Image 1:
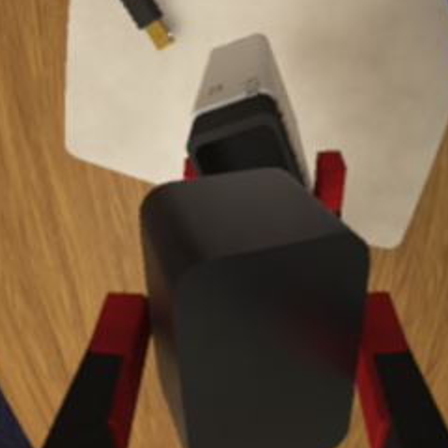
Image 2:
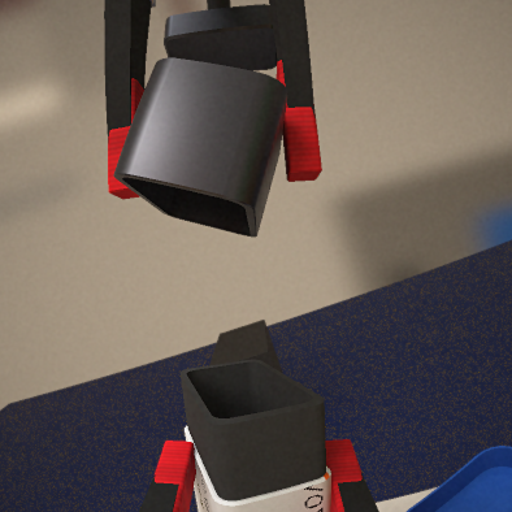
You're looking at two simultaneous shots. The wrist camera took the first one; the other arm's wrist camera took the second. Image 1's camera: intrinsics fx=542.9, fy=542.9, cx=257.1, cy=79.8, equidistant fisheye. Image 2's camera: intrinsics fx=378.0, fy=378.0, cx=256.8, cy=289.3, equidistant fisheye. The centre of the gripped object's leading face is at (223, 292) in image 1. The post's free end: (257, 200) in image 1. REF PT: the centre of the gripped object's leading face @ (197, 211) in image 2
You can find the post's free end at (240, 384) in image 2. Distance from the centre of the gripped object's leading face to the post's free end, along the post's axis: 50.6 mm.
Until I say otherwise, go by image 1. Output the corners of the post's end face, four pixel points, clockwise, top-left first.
(181, 140), (273, 109), (325, 252), (243, 277)

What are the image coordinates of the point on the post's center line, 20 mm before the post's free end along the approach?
(258, 234)

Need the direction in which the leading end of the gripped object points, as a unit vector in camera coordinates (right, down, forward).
[-0.35, -0.21, 0.91]

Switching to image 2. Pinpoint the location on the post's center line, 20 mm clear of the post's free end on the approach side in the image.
(233, 316)

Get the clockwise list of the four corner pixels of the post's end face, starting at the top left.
(178, 369), (257, 358), (331, 401), (210, 427)

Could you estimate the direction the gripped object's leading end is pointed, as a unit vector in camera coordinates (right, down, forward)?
[-0.26, 0.97, 0.01]

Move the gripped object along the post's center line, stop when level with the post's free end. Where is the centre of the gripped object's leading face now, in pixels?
(213, 382)

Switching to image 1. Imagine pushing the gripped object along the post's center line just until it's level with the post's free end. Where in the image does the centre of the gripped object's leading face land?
(230, 191)

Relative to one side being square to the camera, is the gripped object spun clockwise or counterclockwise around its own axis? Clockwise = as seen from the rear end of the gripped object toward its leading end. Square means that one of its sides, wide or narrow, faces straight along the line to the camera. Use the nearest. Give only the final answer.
Clockwise

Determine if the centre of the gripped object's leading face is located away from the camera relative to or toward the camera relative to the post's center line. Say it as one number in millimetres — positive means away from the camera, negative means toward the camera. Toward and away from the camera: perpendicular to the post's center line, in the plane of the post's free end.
-2.9

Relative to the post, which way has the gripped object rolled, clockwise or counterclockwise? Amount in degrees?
19.9 degrees clockwise

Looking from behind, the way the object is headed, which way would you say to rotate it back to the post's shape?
Counterclockwise.

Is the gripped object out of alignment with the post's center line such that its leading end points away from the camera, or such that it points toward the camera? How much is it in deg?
3.3 degrees away

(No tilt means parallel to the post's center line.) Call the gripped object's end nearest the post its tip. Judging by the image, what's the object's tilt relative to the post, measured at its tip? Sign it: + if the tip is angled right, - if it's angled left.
-19.6°

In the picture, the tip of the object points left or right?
left

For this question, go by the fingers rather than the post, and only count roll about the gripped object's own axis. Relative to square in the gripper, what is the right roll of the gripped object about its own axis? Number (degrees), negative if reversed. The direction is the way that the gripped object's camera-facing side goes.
-0.5
